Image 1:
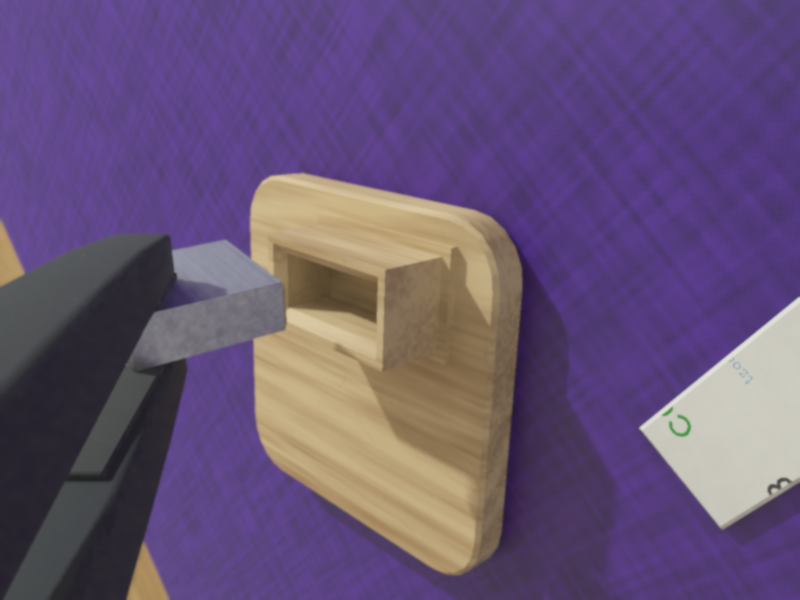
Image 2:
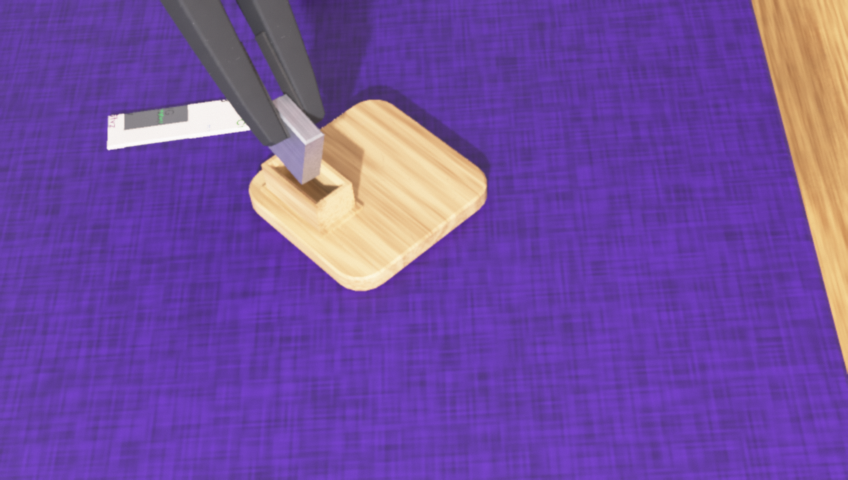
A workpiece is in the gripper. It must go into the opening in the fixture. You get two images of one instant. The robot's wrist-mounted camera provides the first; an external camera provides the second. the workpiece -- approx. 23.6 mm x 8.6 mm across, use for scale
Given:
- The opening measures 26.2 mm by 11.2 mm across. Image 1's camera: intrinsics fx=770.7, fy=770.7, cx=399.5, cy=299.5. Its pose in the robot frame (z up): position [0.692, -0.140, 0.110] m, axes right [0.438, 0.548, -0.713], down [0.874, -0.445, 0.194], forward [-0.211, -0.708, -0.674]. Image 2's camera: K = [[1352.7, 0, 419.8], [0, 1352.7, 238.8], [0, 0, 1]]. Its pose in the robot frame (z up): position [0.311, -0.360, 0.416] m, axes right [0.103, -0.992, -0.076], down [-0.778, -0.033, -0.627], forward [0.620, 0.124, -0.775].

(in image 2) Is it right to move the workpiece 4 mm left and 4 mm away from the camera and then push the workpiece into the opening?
No. That move goes the wrong way. Tilt the workpiece's tail end 10 degrees left and 7 degrees away from the camera, pivoting on its leading end. Roll it 4 degrees counterclockwise, as seen from its tail end. Move the workpiece 4 mm right and 4 mm away from the camera. Then push it straight in.

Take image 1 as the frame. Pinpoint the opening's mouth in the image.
(321, 298)

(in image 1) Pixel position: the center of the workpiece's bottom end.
(258, 281)

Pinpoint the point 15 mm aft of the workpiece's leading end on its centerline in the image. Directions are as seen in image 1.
(172, 301)

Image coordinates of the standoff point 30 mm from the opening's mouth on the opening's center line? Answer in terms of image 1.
(174, 334)

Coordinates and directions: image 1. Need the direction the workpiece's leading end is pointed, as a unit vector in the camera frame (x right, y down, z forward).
[0.84, -0.23, 0.50]

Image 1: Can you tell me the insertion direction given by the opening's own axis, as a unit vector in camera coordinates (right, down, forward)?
[0.71, -0.19, 0.67]

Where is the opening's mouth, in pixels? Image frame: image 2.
(306, 173)

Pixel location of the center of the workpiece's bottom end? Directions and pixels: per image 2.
(292, 160)

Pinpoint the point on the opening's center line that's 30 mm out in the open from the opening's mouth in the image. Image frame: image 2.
(294, 120)

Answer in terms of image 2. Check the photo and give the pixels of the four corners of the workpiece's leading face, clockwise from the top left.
(268, 145), (283, 137), (316, 175), (302, 183)

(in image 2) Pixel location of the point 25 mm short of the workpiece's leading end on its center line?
(295, 118)

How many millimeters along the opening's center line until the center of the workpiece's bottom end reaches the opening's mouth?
13 mm

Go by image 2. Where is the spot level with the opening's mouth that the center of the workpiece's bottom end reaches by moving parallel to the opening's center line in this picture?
(297, 182)

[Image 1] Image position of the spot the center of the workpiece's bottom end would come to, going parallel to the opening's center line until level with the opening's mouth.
(317, 268)

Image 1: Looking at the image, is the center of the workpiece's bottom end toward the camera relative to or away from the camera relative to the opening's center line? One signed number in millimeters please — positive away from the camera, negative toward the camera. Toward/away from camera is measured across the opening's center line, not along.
-1
